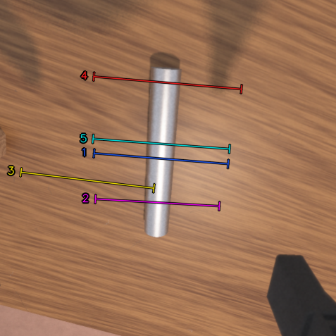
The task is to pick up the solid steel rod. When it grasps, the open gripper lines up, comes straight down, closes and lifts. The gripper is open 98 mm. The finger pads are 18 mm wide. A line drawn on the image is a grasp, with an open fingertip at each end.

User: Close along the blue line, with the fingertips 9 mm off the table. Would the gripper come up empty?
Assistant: No
